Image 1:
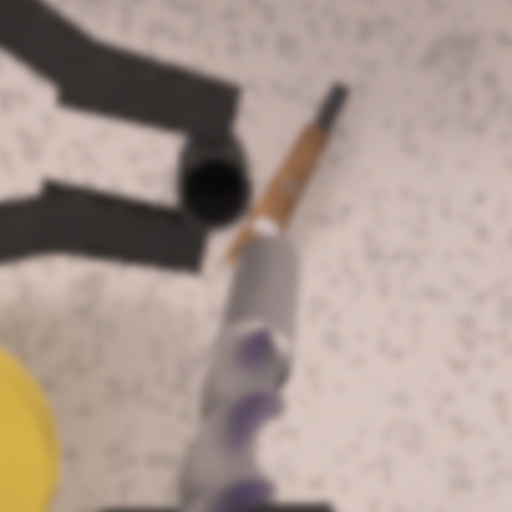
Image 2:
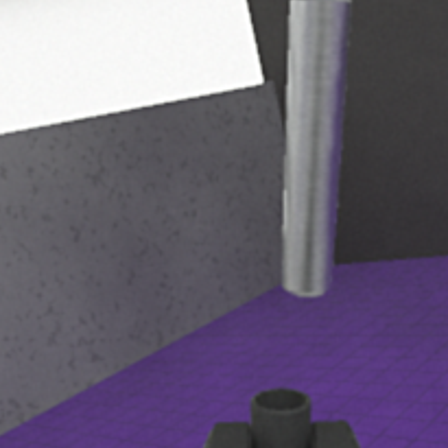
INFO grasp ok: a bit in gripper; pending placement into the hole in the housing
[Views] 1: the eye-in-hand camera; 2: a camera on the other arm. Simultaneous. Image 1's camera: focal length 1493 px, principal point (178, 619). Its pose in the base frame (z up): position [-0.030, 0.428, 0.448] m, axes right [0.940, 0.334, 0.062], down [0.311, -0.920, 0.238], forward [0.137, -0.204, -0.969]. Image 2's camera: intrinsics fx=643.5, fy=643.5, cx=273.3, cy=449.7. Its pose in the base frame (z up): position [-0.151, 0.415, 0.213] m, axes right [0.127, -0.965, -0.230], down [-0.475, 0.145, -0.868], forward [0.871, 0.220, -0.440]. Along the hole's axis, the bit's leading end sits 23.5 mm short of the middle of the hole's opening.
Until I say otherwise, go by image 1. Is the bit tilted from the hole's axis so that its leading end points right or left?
Right
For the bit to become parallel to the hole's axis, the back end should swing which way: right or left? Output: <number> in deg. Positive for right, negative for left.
5.0
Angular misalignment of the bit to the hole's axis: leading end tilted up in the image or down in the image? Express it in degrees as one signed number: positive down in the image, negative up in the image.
-1.3
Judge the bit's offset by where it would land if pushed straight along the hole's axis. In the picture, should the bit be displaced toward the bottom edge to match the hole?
No
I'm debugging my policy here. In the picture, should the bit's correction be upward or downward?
Upward
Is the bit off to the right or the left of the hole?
It's off to the right.
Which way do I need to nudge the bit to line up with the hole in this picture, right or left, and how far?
Left, 10 mm
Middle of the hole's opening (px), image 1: (214, 192)
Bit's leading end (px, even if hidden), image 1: (269, 266)
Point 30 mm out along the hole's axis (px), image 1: (216, 222)
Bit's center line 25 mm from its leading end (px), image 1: (262, 303)
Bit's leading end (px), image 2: (306, 289)
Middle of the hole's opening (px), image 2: (280, 399)
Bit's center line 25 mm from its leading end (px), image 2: (312, 177)
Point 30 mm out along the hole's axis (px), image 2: (279, 273)
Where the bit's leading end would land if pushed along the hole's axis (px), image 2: (305, 381)
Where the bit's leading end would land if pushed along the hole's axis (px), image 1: (263, 239)
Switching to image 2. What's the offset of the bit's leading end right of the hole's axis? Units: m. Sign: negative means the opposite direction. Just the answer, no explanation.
0.006
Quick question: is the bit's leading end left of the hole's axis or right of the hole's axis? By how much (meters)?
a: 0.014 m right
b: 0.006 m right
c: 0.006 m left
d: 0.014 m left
b
